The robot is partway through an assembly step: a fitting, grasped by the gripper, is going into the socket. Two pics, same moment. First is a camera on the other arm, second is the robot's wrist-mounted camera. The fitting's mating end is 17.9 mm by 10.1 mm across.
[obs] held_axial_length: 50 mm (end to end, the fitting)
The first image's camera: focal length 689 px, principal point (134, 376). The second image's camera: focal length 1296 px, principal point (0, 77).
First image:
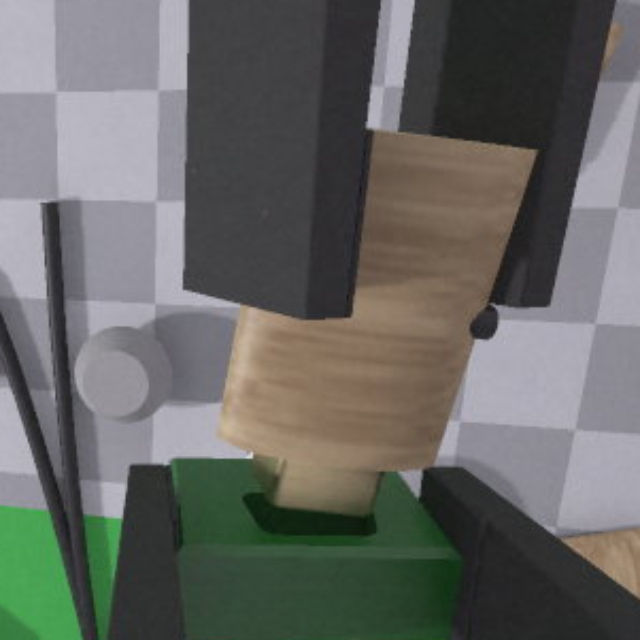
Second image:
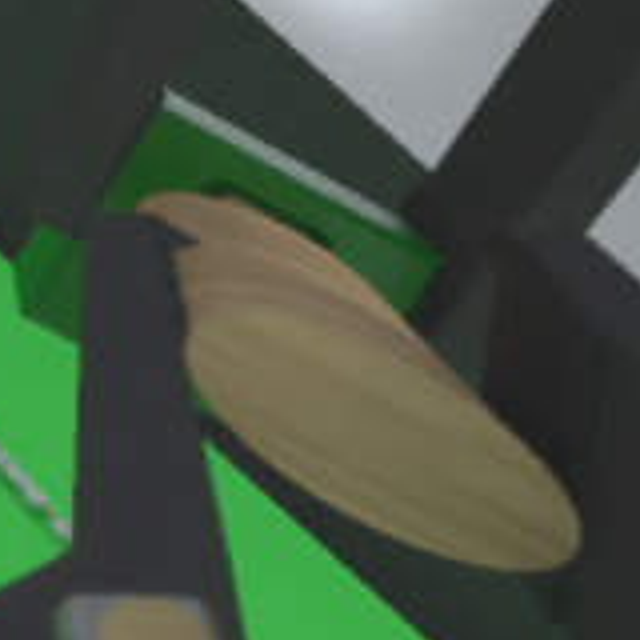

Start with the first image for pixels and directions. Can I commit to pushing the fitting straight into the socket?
No. Swing the fitting's back end 7° left, pivoting on its tip. Then slide it straight in.
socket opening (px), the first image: (311, 513)
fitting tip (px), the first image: (313, 493)
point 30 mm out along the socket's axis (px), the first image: (333, 314)
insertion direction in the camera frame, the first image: [-0.01, 0.94, 0.34]
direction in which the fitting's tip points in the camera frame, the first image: [-0.12, 0.91, 0.39]
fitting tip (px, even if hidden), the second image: (257, 263)
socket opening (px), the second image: (249, 252)
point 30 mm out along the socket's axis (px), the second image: (330, 370)
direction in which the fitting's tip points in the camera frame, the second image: [0.02, -0.11, 0.99]
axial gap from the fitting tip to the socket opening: 3.3 mm
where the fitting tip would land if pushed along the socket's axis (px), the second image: (250, 252)
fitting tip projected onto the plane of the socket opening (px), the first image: (311, 513)
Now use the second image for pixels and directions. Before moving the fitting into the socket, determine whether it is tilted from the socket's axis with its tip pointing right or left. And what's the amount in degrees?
4° right
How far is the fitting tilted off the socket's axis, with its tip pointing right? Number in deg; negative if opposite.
4
